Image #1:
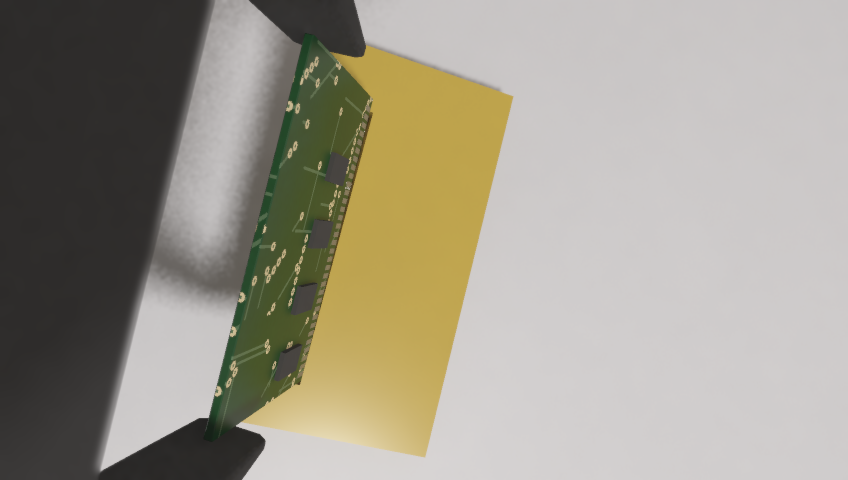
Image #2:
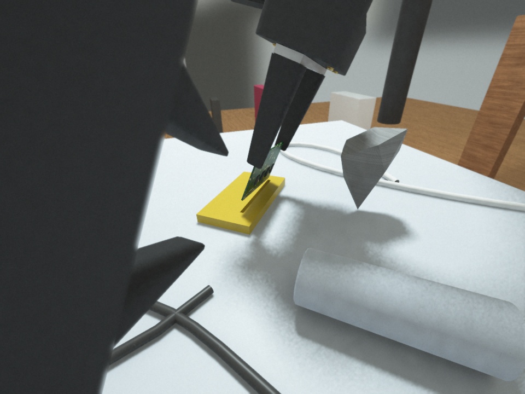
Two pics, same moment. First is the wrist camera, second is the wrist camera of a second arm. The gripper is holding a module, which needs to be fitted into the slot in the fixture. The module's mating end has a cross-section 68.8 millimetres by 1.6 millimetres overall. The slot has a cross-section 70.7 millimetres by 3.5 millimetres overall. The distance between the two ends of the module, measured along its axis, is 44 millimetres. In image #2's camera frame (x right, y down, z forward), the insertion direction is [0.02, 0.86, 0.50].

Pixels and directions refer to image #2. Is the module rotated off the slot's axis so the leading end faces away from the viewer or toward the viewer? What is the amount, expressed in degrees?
1° away
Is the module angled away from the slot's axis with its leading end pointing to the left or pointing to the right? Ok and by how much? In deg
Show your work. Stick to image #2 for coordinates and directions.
Leading end at (256, 187)
30 mm back along its center line: (267, 161)
If it were straight, that would be at (255, 159)
The difference has a component of 11.7 px to the right
At about 1.07 px/mm, that's 11.7 / 1.07 = 10.9 mm
Its rear end leans asin(10.9 / 30) = 21° that way, so its leading end points to the left
=> 21° left
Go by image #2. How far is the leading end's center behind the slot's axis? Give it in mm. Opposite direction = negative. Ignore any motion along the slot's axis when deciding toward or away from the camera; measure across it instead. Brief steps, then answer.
Leading end at (256, 187), slot at (256, 194)
Gap along the axis ≈ 7.9 mm
Pushed straight in, it lands at (256, 194)
Its miss has a component of 0.3 px toward the viewer
Scale that way ≈ 0.49 px/mm
Offset = 0.3 / 0.49 = 0.6 mm
=> -0.6
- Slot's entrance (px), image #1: (330, 243)
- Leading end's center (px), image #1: (333, 240)
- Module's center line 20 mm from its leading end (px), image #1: (305, 240)
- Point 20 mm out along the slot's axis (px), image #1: (338, 240)
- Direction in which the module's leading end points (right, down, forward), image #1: [0.13, 0.00, 0.99]
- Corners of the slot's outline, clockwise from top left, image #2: (267, 179), (270, 180), (243, 213), (239, 212)
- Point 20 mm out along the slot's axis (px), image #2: (256, 176)
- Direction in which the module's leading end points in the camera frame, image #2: [-0.35, 0.81, 0.48]
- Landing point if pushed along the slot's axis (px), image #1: (331, 241)
